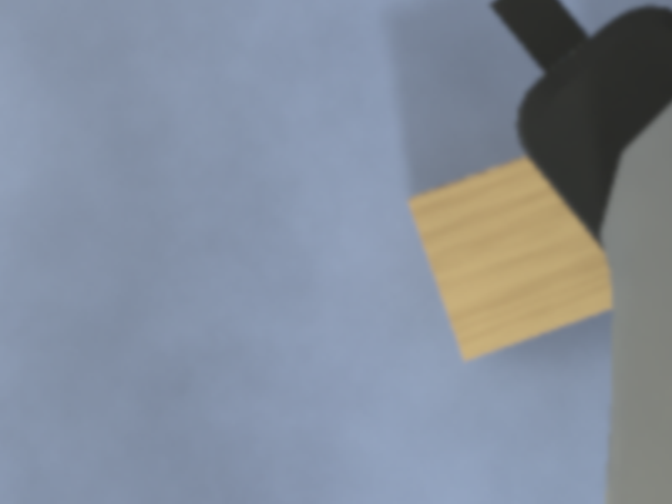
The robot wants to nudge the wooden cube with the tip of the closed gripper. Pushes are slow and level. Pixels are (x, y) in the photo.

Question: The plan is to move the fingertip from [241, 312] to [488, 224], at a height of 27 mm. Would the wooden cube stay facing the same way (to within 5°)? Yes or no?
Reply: No
